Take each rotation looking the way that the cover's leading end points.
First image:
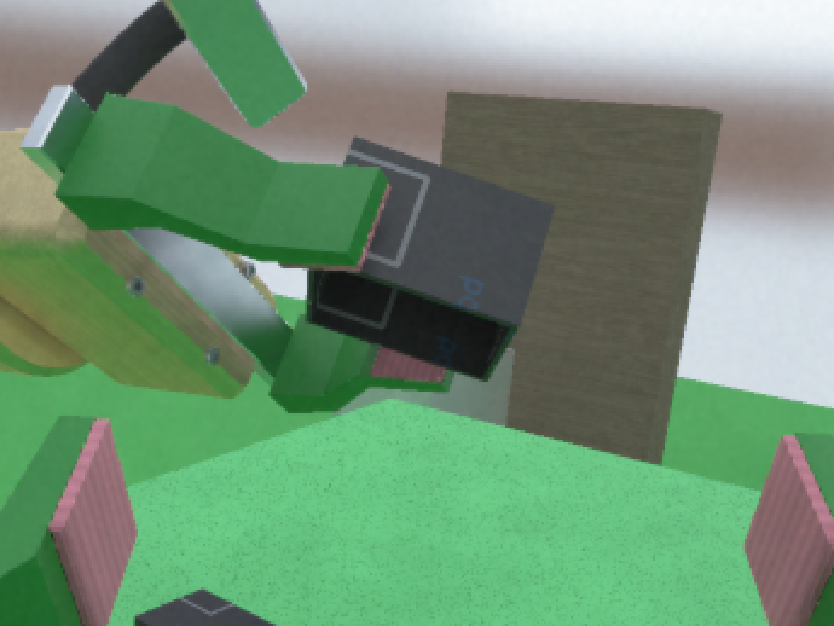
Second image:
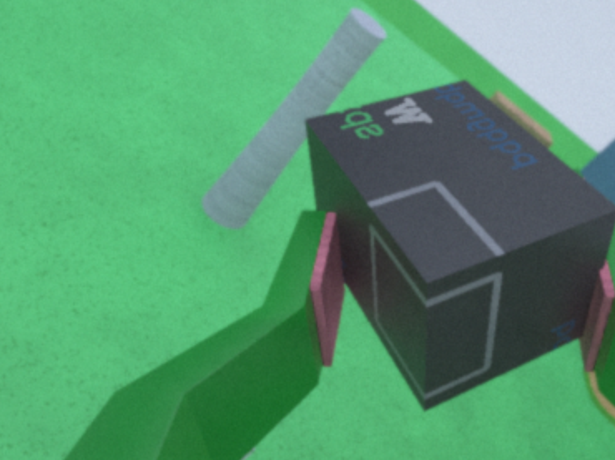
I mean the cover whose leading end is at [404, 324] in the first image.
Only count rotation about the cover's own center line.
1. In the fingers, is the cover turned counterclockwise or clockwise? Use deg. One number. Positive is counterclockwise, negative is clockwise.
30

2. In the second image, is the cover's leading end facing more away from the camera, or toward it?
away

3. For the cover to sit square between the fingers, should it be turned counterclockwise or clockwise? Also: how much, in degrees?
30 degrees clockwise
